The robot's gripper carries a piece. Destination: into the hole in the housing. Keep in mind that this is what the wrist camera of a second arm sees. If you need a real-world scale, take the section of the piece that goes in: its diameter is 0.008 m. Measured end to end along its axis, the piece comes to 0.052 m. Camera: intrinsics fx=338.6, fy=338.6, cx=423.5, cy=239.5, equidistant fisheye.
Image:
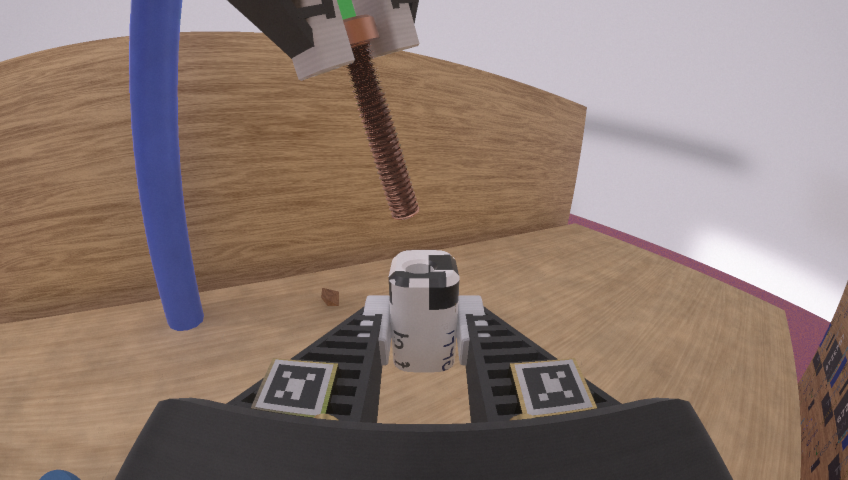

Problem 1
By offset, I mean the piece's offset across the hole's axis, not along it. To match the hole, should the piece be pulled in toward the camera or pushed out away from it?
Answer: Pushed out
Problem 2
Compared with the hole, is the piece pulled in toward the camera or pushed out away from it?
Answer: Pulled in
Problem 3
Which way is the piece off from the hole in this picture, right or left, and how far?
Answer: Left, 4 mm
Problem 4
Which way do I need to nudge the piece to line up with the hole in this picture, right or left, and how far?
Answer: Right, 4 mm
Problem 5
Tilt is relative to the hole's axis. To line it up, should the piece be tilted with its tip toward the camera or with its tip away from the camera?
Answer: Tilt it 12° with its tip toward the camera.
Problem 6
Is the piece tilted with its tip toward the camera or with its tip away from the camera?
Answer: It's tilted 12° with its tip away from the camera.
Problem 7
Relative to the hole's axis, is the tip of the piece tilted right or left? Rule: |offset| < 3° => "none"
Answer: right
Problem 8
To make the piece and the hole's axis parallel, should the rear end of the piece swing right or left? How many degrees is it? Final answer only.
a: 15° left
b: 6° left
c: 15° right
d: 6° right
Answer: c
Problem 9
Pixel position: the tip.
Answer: [405, 213]
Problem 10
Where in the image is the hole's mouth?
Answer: [419, 266]
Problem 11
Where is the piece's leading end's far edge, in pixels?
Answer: [405, 207]
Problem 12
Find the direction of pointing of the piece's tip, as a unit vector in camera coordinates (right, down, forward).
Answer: [0.25, 0.82, 0.51]
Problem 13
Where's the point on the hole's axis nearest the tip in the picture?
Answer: [419, 207]
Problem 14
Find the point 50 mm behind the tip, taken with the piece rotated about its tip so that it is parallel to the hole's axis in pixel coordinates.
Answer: [404, 27]
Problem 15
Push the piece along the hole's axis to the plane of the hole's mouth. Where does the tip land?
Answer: [407, 275]
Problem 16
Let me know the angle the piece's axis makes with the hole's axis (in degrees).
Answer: 19°
